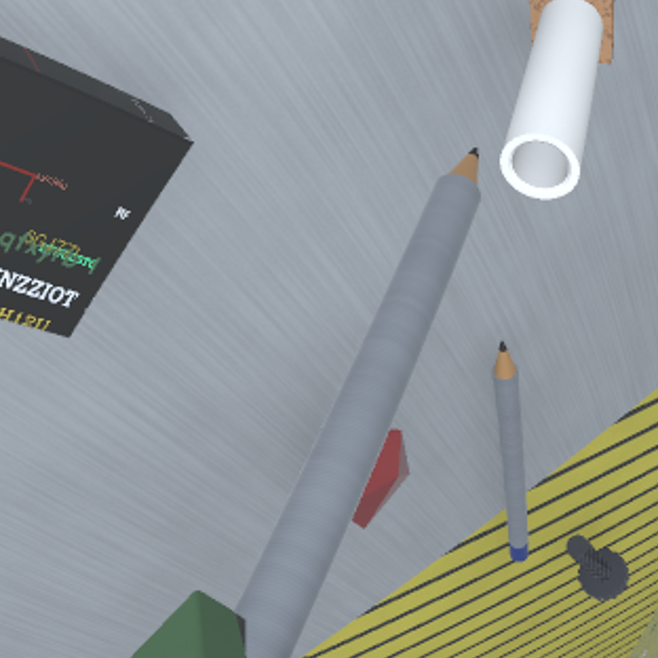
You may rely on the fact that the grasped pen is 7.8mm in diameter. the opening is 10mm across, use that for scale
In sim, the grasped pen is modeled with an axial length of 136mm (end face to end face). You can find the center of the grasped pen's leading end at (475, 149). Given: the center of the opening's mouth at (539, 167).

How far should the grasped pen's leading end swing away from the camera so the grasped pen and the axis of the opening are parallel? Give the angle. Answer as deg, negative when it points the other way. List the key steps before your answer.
If it were straight, the grasped pen would be seen about 37° from end-on
It's seen about 36° from end-on
Its back end leans 37 - 36 = 1° towards the camera, so its leading end points away from the camera
=> -1

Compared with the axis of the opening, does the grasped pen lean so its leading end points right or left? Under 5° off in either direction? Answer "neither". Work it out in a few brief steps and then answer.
Leading end at (475, 149)
50 mm back along its center line: (387, 357)
If it were straight, that would be at (399, 367)
The difference has a component of 14.2 px left
At about 7.54 px/mm, that's 14.2 / 7.54 = 1.9 mm
Its back end leans asin(1.9 / 50) = 2° that way, so its leading end points right
=> neither

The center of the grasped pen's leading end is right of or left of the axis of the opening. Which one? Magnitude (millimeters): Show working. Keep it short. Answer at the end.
Leading end at (475, 149), opening at (539, 167)
Gap along the axis ≈ 1.1 mm
Pushed straight in, it lands at (477, 145)
Its miss has a component of 66.3 px left
Scale that way ≈ 5.87 px/mm
Offset = 66.3 / 5.87 = 11.3 mm
=> 11.3 mm left

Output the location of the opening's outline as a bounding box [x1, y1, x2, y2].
[511, 143, 568, 190]

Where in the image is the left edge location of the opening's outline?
(512, 158)

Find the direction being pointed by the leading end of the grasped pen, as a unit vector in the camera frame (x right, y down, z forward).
[0.41, -0.77, 0.49]

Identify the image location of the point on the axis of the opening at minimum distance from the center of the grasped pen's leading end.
(538, 170)
